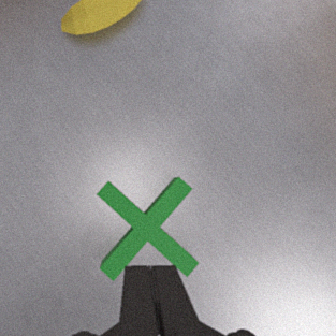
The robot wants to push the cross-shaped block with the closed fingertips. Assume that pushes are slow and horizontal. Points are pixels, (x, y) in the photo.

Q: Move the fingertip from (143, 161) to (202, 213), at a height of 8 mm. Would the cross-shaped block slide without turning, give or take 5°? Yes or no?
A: No
